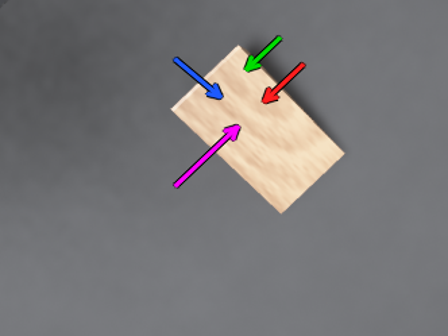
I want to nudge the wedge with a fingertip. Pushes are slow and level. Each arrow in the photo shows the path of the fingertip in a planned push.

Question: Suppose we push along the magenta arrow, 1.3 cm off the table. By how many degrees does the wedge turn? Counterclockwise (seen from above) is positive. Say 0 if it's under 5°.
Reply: 0
